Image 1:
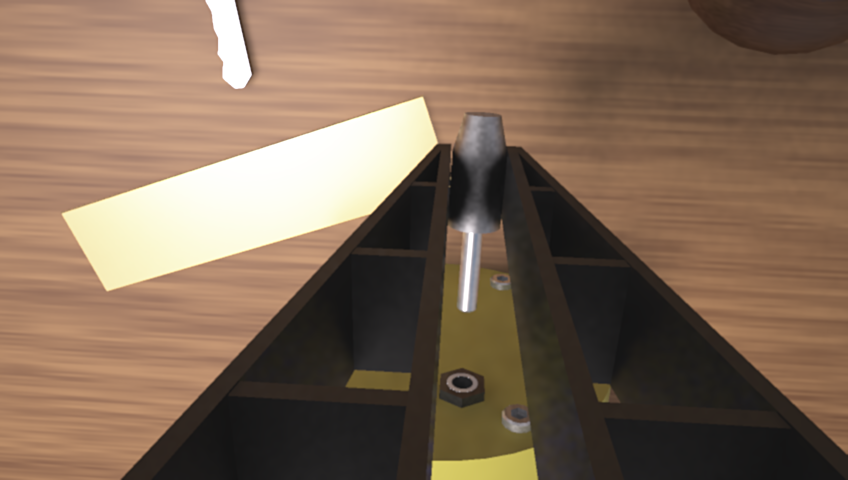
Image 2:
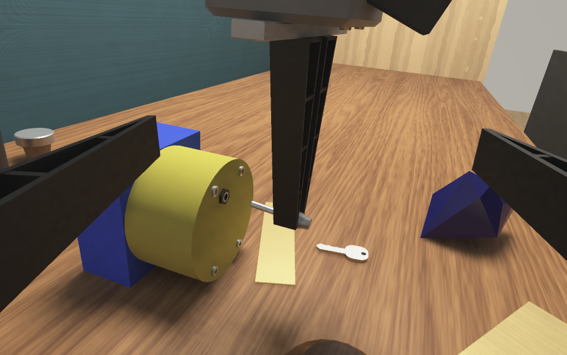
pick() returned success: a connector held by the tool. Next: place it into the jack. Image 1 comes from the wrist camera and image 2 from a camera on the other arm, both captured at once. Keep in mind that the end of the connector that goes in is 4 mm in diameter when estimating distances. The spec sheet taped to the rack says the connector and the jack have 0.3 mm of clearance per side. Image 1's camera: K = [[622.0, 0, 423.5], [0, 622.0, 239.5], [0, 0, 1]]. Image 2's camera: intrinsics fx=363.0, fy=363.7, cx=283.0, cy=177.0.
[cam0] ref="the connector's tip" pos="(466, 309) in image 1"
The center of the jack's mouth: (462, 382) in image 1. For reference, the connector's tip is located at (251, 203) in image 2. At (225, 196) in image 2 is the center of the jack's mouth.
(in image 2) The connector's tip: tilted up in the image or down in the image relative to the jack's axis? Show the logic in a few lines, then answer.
Tip at (251, 203)
30 mm back along its center line: (295, 219)
If it were straight, that would be at (296, 215)
The difference has a component of 4.2 px down in the image
At about 1.67 px/mm, that's 4.2 / 1.67 = 2.5 mm
Its tail end leans asin(2.5 / 30) = 5° that way, so its tip points up in the image
Final answer: up

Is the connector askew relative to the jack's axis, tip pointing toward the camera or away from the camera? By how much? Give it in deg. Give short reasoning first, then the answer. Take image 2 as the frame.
If it were straight, the connector would be seen about 69° from end-on
It's seen about 70° from end-on
Its tail end leans 70 - 69 = 1° away from the camera, so its tip points toward the camera
Final answer: toward, 1 degree
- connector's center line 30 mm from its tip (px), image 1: (478, 163)
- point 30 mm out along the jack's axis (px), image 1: (469, 255)
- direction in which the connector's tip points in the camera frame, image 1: [-0.05, 0.94, 0.32]
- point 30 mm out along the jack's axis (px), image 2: (269, 208)
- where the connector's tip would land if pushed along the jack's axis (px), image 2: (225, 196)
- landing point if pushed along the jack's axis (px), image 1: (462, 382)
